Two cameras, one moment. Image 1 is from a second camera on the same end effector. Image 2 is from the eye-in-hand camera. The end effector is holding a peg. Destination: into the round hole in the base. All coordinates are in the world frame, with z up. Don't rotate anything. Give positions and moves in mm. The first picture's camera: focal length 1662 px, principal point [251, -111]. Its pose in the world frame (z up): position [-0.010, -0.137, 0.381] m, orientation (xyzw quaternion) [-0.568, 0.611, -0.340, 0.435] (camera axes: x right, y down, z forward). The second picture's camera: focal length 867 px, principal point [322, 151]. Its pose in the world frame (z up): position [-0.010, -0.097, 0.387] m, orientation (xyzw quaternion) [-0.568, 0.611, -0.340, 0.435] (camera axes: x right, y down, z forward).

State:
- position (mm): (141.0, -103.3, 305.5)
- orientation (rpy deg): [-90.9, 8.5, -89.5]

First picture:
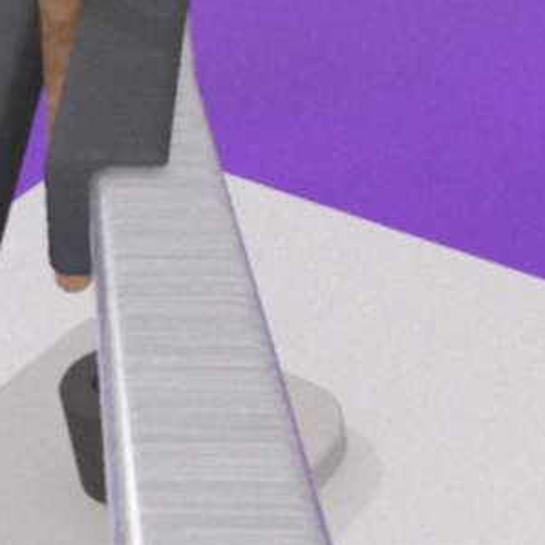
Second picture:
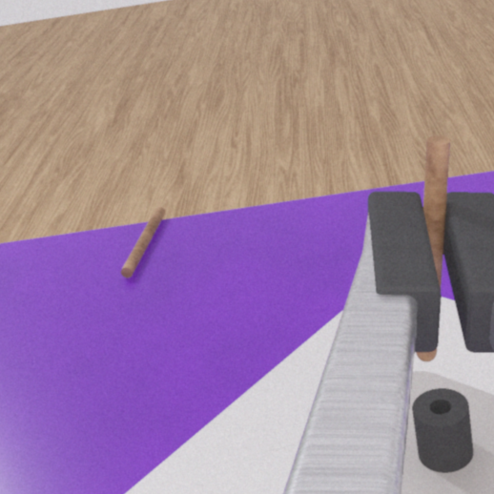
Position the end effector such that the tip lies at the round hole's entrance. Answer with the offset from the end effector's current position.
(-0.1, -1.8, -12.3)
